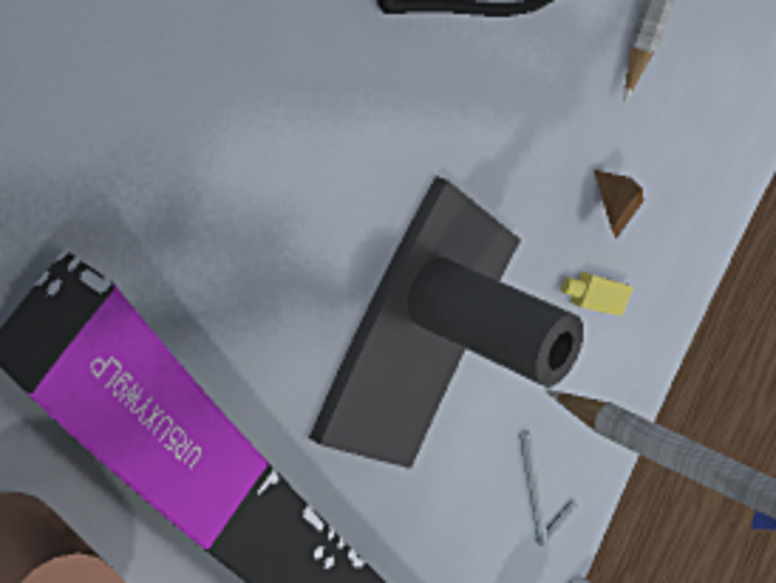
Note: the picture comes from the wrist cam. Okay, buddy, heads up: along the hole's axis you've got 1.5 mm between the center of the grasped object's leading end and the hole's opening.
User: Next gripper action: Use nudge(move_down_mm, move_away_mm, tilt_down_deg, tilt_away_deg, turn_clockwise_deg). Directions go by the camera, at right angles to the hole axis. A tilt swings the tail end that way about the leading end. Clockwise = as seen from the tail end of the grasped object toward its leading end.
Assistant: nudge(-8.2, 1.3, 0, 0, 0)
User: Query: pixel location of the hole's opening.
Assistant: x=560, y=350
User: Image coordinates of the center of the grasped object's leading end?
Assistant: x=546, y=390
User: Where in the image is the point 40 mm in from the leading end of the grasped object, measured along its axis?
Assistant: x=721, y=474
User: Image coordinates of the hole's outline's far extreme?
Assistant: x=569, y=355
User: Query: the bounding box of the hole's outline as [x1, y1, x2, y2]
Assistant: [548, 331, 573, 370]
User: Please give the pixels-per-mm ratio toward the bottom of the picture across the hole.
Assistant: 5.1
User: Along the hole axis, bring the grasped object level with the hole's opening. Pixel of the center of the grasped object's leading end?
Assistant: x=540, y=387
